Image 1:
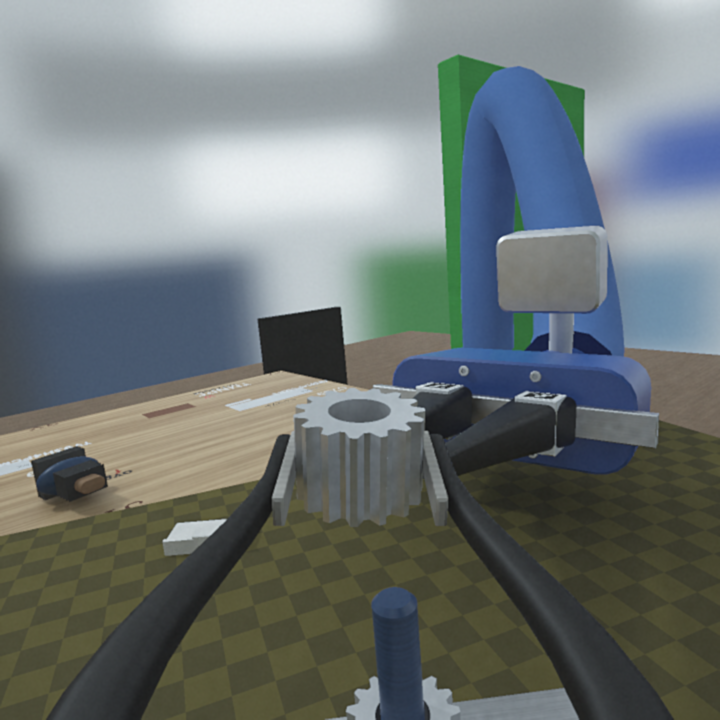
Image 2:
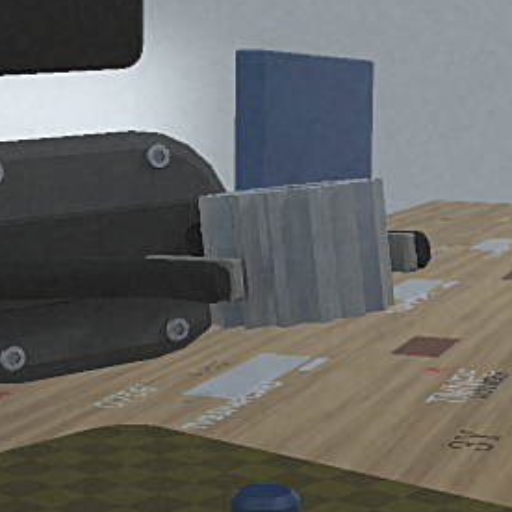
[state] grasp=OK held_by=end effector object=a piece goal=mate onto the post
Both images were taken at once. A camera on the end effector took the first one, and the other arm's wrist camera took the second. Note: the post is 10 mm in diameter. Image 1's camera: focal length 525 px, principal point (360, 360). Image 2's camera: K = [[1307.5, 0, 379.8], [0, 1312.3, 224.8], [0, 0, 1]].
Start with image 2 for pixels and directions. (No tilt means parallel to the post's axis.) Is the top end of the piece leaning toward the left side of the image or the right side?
Left side
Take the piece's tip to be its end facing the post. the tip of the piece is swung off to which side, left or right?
right
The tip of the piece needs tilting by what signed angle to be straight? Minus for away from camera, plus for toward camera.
-3°
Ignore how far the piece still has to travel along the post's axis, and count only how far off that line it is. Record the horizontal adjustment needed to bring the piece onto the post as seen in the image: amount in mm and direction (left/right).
5 mm left
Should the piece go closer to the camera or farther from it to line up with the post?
Closer
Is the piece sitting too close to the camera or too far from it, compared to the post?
Too far
